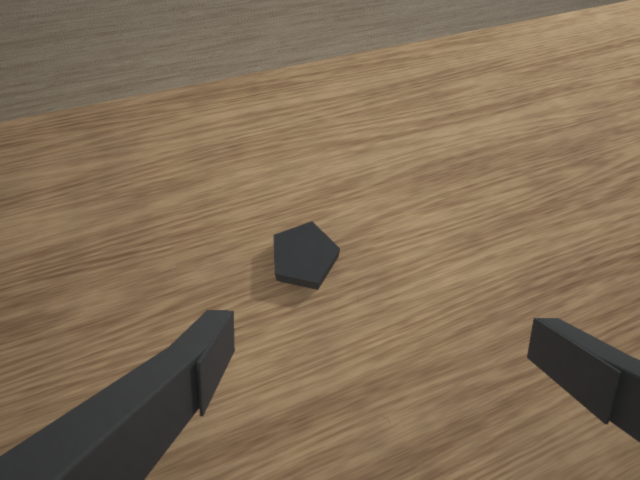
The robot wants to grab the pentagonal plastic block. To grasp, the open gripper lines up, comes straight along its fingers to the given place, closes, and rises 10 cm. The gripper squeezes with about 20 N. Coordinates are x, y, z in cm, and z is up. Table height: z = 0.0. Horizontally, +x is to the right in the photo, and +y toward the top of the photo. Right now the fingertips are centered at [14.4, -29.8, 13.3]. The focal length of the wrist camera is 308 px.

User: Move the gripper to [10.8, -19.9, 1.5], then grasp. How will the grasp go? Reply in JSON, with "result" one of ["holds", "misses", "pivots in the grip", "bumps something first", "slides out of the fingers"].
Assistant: {"result": "holds"}
